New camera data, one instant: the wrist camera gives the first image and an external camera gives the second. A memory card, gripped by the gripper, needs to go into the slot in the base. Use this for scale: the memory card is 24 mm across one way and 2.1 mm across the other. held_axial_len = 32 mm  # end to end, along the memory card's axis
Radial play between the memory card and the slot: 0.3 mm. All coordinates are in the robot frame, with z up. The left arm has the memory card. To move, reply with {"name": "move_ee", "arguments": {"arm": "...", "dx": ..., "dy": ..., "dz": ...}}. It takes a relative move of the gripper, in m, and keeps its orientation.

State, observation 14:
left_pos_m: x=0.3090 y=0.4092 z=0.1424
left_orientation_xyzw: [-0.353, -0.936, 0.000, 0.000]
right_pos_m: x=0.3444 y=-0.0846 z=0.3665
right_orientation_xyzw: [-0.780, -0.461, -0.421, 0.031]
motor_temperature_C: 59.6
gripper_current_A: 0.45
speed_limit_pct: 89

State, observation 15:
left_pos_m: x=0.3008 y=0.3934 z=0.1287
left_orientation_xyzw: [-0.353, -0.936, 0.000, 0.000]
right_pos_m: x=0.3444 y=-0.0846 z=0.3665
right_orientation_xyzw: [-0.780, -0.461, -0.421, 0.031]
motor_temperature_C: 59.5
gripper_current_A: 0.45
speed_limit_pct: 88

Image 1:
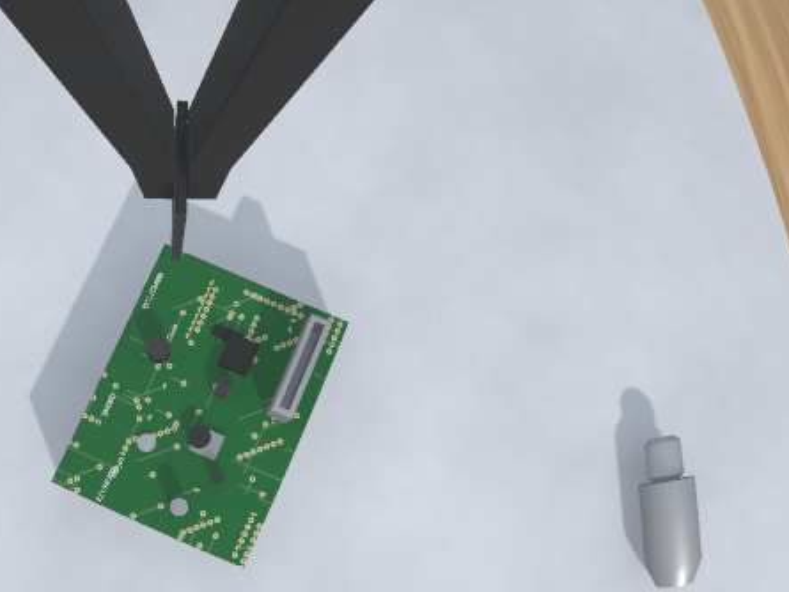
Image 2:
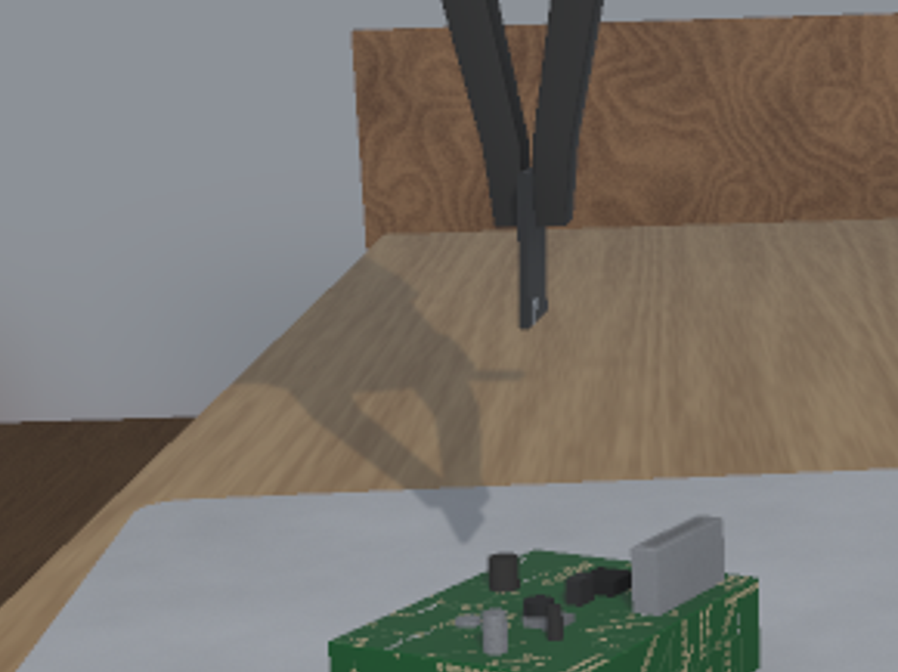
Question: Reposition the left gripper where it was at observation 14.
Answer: {"name": "move_ee", "arguments": {"arm": "left", "dx": 0.0082, "dy": 0.0158, "dz": 0.0137}}
